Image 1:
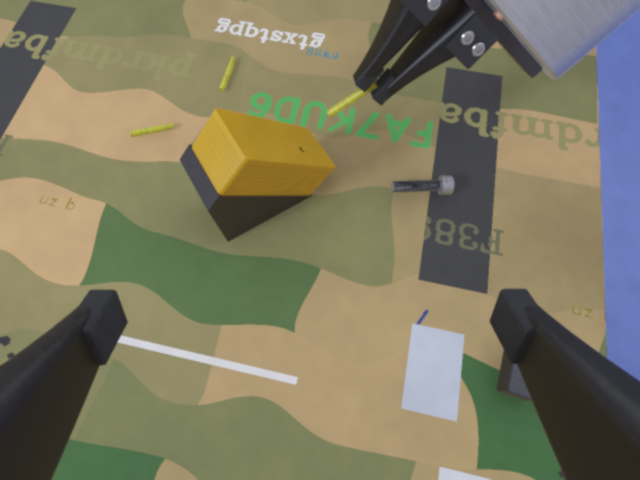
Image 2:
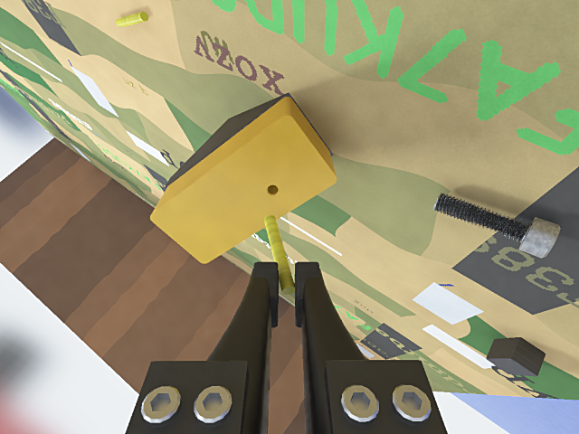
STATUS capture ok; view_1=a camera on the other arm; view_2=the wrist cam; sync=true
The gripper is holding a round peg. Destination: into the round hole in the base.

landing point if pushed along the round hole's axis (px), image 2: [272, 184]
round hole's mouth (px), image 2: [272, 190]
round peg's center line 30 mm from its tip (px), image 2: [288, 289]
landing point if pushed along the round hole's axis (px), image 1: [301, 146]

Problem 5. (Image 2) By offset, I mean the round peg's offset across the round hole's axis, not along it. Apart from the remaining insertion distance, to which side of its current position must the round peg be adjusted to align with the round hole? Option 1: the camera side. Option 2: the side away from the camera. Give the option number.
2

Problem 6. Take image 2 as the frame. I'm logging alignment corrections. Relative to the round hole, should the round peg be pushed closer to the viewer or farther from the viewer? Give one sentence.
It should be pushed farther from the viewer.
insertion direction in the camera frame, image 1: [-0.61, 0.59, 0.53]
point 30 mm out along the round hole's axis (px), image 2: [269, 232]
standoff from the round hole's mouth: 26.1 mm

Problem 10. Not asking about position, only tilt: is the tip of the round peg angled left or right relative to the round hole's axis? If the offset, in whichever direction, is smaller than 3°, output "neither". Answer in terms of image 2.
left
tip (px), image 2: [269, 219]
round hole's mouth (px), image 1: [302, 149]
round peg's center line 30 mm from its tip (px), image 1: [374, 84]

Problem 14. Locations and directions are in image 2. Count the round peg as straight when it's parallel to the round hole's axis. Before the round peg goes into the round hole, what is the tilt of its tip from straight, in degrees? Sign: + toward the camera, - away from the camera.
+10°

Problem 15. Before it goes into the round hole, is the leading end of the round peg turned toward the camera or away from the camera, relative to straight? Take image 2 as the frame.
toward
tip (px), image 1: [329, 113]

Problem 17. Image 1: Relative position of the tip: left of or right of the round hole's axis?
left

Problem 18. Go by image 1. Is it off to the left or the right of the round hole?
left
